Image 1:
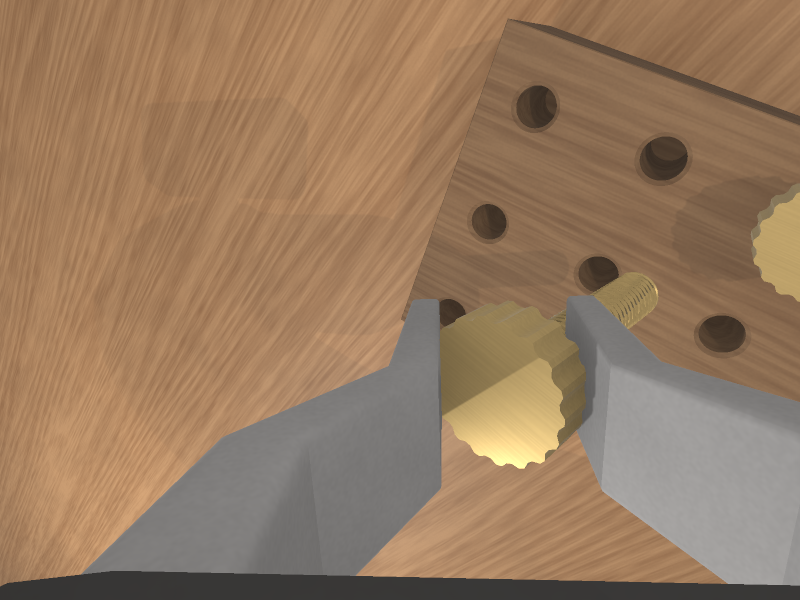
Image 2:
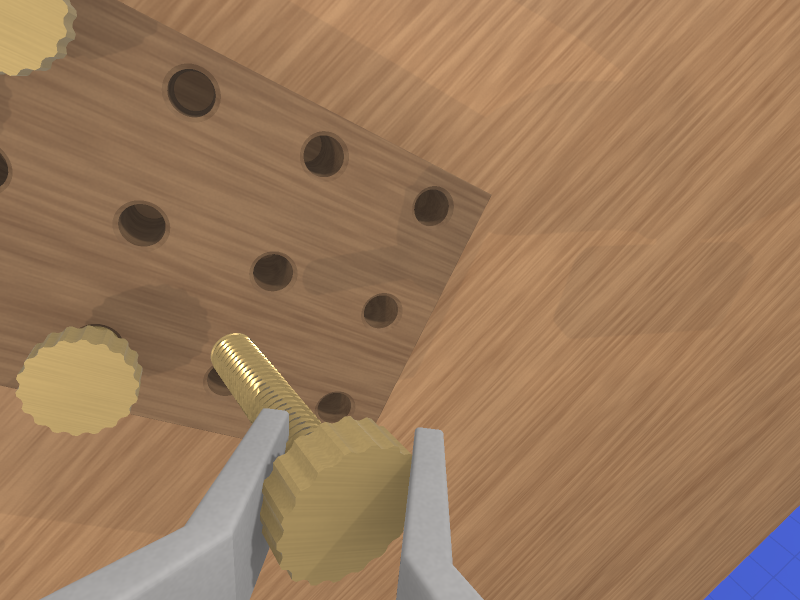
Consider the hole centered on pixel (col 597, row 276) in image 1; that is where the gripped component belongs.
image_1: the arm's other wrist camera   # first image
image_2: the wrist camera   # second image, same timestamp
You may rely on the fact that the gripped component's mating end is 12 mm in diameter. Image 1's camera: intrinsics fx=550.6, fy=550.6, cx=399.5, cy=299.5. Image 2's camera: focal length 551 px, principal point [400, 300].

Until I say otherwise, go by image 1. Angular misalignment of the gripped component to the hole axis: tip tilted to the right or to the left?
right

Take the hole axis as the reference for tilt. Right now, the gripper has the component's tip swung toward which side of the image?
Right

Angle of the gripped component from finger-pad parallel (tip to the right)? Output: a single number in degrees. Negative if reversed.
39

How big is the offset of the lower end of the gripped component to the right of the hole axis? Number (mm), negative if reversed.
12

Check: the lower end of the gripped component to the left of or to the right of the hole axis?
right

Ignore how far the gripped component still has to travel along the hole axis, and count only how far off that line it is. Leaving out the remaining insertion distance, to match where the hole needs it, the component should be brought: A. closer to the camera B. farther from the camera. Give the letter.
B

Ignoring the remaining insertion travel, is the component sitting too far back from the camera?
No.
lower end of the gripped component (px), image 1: [635, 293]
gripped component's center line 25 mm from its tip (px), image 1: [592, 323]
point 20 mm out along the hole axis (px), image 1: [586, 297]
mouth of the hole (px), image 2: [273, 274]
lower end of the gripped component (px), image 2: [232, 352]
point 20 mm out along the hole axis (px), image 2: [281, 295]
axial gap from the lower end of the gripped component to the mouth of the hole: 36 mm
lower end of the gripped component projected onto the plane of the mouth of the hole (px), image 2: [227, 303]
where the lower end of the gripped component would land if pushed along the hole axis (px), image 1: [649, 252]

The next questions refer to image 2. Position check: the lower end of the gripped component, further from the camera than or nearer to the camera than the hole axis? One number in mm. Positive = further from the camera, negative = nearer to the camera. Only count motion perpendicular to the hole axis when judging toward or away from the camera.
7
